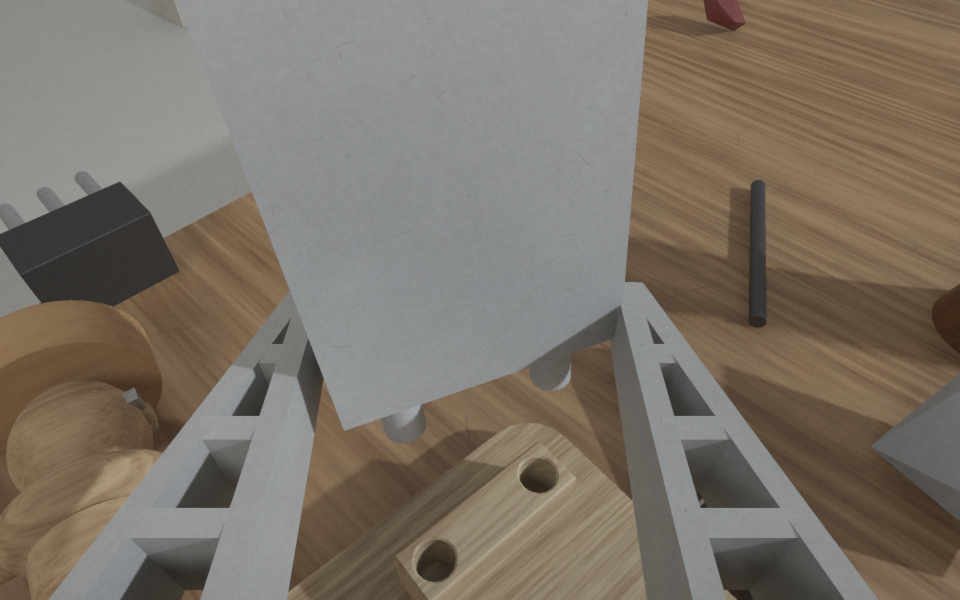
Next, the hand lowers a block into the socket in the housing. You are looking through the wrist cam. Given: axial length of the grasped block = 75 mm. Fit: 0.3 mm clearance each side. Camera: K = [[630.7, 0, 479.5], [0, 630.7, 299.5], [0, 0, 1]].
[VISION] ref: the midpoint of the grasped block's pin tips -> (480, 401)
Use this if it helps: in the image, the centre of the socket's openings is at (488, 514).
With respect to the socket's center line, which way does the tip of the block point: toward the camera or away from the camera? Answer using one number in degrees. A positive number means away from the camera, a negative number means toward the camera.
-5.9

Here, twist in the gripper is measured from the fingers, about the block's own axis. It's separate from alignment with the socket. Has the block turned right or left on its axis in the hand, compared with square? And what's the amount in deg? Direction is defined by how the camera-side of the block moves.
right, 20.2°

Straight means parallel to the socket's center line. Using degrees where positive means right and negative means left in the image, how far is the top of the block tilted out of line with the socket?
-5.2°

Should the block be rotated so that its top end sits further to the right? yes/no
yes

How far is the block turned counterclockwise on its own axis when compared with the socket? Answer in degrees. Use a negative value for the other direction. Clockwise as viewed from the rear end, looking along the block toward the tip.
-19.8

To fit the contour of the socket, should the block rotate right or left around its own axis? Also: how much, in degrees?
right, 19.8°

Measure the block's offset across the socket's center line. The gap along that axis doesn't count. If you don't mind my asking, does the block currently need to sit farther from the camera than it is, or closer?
closer

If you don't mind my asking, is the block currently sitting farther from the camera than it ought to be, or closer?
farther

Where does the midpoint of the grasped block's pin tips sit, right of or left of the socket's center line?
left
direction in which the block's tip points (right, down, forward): [0.09, 0.74, 0.66]
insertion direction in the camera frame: [0.00, 0.67, 0.74]
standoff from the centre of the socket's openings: 28.1 mm
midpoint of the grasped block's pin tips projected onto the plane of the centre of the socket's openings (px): (480, 475)
